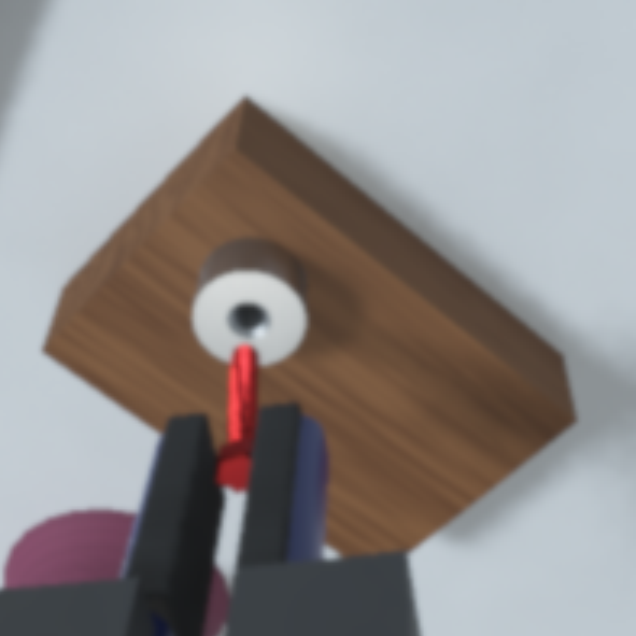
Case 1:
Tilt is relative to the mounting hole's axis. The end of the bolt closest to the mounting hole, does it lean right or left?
It leans left.
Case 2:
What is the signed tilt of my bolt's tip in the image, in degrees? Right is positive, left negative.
-2.4°
